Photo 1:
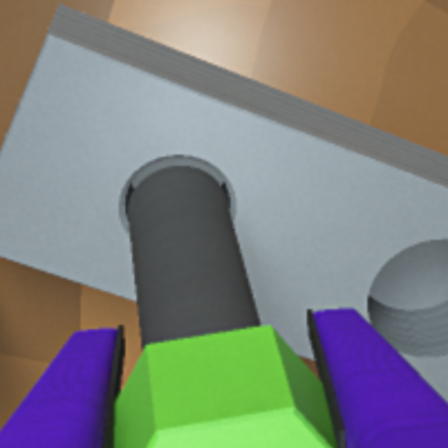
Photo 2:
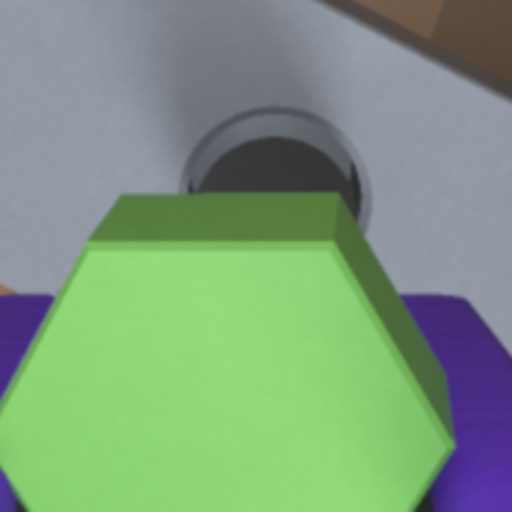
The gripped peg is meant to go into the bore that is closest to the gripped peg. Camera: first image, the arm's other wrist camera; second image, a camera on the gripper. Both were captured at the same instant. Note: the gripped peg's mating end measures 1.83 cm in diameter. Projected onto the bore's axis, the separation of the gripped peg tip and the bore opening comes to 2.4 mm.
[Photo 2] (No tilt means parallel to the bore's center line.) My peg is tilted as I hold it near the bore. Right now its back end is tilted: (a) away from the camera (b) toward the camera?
b
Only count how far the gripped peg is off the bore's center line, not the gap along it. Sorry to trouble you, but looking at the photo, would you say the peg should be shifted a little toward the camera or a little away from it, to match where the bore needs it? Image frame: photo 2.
toward
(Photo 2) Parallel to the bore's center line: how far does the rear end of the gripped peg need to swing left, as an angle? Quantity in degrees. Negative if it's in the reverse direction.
-5
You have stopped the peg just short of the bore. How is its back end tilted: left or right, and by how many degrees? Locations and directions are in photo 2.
Left, 5°
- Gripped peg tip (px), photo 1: (177,209)
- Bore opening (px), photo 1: (177,207)
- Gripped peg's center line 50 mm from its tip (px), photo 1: (212,395)
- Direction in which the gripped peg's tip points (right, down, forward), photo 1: [-0.18, -0.40, 0.90]
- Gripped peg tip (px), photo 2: (275,218)
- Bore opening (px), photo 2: (274,203)
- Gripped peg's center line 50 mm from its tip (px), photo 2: (238,354)
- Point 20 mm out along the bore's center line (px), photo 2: (280,255)
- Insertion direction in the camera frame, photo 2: [0.00, -0.36, 0.93]
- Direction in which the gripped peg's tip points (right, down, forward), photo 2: [0.09, -0.31, 0.95]
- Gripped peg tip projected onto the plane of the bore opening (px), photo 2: (274,212)
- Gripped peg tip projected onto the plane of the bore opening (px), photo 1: (177,202)
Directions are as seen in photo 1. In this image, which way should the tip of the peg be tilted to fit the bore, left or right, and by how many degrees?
Right, 5 degrees
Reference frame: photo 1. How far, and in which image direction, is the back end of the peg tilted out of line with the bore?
5° to the right
